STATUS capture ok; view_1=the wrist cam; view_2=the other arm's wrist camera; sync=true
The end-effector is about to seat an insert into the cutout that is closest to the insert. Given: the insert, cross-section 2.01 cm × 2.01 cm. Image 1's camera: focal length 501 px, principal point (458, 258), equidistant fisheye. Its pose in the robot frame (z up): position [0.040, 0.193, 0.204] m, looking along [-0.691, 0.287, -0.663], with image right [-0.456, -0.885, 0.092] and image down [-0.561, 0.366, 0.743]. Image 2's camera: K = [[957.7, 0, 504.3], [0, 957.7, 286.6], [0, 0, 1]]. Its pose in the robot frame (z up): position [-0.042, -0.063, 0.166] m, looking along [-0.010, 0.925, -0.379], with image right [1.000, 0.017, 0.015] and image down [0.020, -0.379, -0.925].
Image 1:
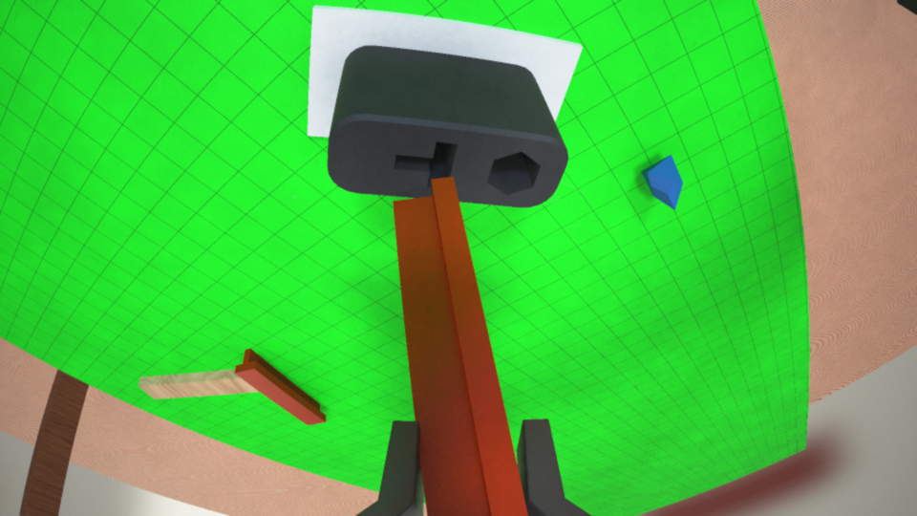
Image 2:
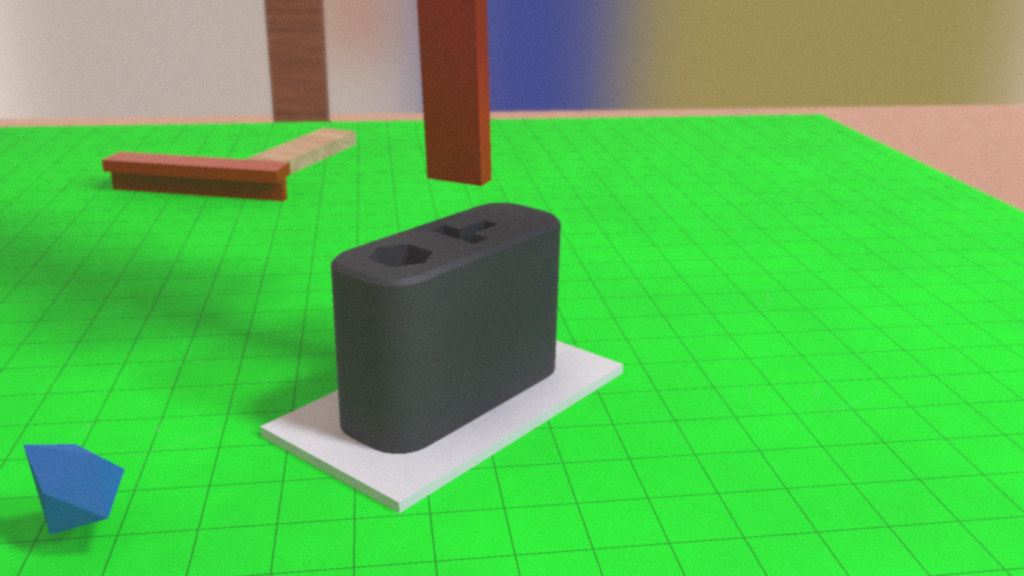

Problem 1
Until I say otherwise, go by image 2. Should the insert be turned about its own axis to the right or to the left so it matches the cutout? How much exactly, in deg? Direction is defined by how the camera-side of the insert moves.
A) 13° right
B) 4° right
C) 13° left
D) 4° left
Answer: C
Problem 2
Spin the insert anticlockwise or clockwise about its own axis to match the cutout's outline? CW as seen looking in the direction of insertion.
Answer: Clockwise
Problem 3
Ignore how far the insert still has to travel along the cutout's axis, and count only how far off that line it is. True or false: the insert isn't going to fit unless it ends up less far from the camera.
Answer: True
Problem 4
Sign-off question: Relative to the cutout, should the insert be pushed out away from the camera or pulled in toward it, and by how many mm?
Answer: In toward the camera, 1.5 mm
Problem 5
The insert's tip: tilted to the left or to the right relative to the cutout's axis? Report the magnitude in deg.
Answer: 2° right
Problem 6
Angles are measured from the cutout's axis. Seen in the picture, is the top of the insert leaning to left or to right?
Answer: left
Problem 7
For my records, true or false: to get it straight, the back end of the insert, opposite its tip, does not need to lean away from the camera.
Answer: False
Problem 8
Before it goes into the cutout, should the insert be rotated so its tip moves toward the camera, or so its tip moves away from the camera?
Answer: It should be rotated so its tip moves toward the camera.
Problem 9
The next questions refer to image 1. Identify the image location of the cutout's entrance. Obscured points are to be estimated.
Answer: (423, 164)
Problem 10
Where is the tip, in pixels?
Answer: (424, 203)
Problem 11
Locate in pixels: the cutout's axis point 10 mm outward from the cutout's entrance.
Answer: (425, 182)
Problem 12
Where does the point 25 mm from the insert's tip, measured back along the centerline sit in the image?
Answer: (432, 260)
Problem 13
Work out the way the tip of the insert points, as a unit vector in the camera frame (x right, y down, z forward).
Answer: [-0.15, -0.74, 0.65]
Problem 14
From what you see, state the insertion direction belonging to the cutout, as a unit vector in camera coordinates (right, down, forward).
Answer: [-0.09, -0.74, 0.66]
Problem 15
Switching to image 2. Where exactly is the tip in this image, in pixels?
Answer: (468, 173)
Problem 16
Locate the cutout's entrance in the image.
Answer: (471, 229)
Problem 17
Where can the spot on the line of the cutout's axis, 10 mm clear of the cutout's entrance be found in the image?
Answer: (472, 200)
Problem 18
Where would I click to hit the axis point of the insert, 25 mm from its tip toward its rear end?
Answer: (466, 98)
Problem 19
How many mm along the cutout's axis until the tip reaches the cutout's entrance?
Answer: 19.0 mm
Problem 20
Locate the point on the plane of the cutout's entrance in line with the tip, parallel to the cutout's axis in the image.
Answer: (468, 227)
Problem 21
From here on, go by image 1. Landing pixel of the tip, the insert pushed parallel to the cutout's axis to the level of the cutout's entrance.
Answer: (421, 168)
